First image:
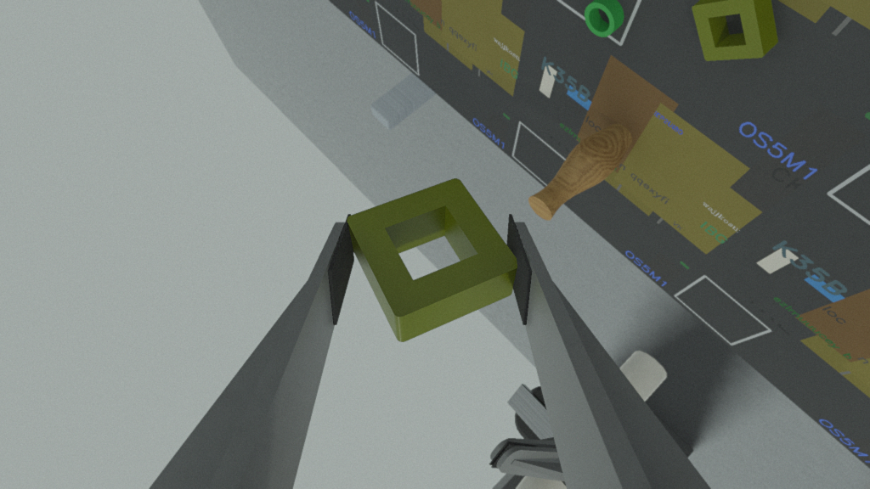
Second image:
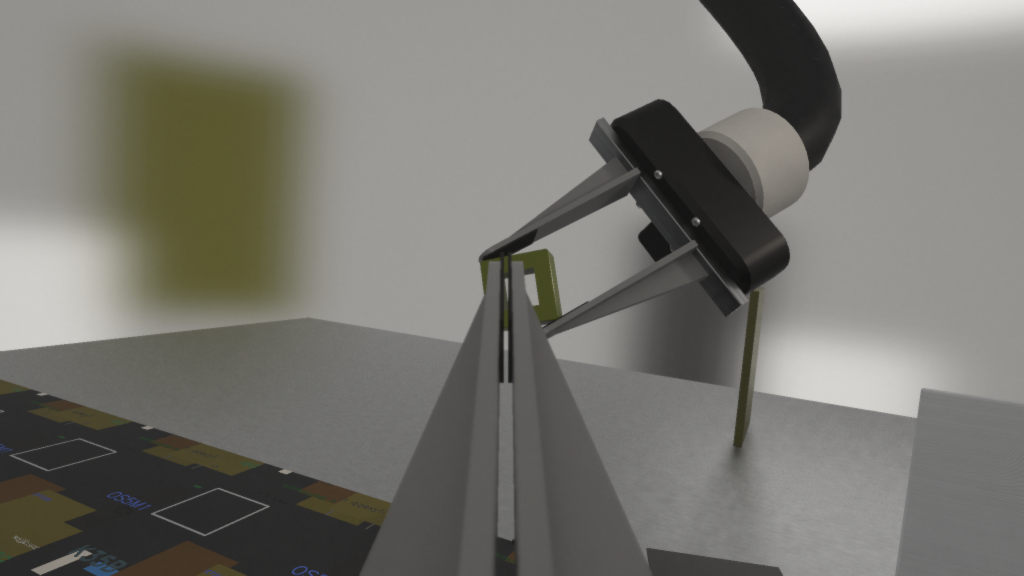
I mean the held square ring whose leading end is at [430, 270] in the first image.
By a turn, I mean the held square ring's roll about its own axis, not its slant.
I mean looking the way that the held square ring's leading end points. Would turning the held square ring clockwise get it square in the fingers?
Yes
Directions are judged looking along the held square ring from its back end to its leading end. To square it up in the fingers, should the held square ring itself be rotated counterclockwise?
No
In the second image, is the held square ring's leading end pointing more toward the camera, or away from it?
Toward
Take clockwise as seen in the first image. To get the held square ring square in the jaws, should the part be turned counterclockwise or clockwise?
Clockwise
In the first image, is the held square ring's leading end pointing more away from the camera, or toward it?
Away
